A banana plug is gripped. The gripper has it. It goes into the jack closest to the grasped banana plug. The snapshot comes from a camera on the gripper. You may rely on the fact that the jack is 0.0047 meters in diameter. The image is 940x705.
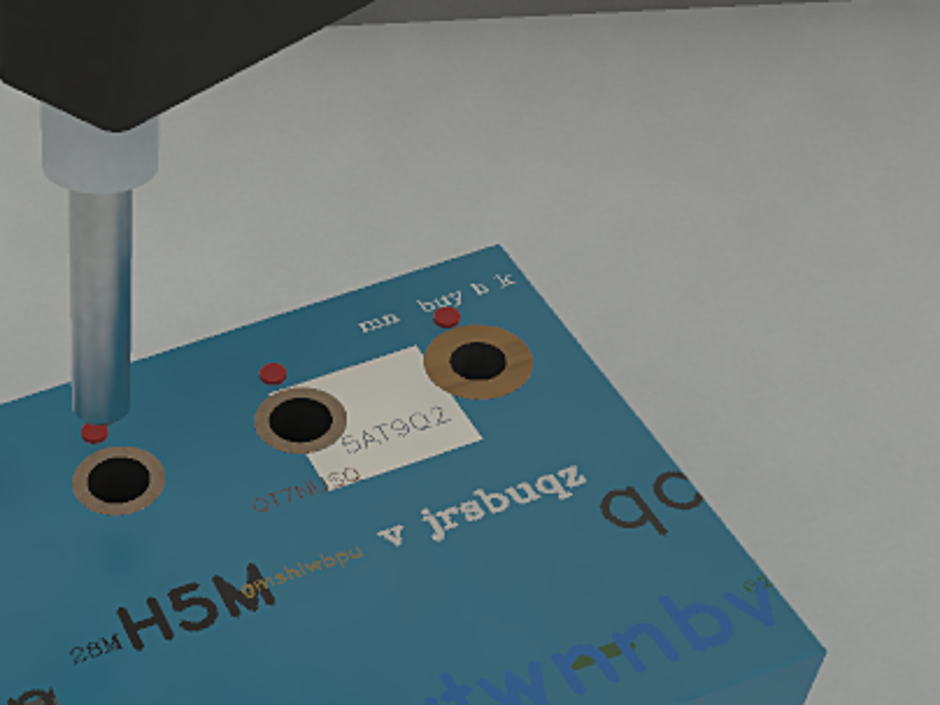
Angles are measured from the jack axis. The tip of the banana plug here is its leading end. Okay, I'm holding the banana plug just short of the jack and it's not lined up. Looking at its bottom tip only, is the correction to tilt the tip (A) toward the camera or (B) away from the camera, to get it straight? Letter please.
B

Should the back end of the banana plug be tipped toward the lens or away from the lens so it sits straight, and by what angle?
Toward the lens, 9.6°

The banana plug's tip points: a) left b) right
a

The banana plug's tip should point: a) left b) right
b

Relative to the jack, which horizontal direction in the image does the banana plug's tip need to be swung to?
Right

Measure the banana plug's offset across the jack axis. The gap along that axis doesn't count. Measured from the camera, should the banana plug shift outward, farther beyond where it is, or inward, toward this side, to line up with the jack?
Outward

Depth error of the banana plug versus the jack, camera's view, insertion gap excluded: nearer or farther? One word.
nearer

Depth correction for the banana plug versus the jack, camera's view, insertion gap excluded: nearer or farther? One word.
farther

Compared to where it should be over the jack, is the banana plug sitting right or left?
left

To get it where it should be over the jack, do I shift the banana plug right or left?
right
